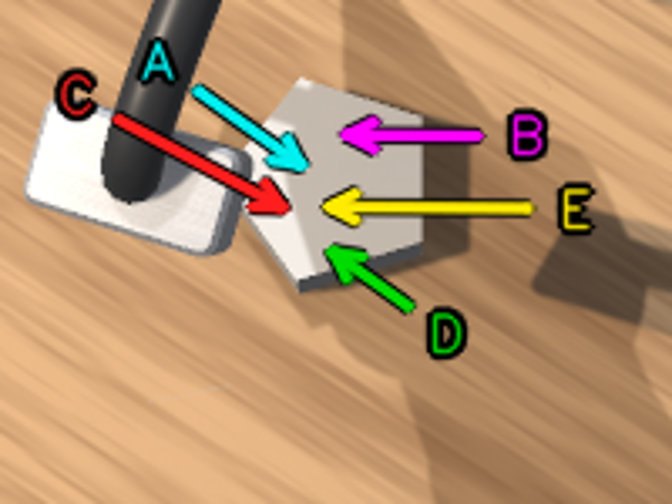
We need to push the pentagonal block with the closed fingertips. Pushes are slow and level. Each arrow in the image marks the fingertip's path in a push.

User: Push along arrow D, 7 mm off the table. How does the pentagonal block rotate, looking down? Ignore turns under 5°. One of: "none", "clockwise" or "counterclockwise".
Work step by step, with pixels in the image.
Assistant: The push goes from (408, 306) to (333, 252).
In the image, it goes mostly left.
The center of mass is at (333, 186).
The push's line passes below the center of mass.
Pushing left, below the center of mass, turns it clockwise.
Answer: clockwise
